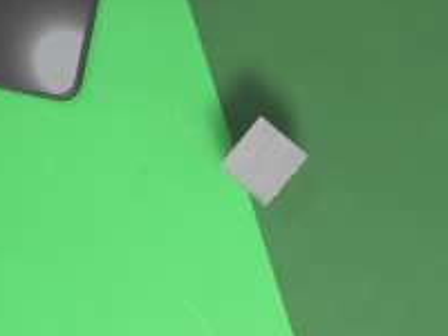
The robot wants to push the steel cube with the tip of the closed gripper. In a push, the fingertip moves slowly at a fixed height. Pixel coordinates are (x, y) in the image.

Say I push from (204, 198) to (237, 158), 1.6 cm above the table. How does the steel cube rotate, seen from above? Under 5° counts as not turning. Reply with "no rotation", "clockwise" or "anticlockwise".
clockwise
